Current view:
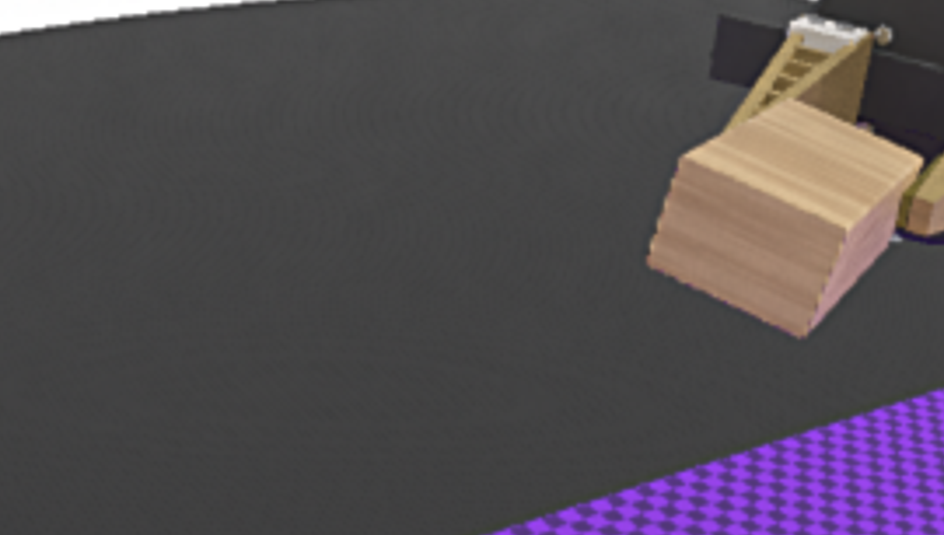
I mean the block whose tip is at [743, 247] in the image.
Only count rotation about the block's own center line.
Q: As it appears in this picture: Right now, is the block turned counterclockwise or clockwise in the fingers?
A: Clockwise
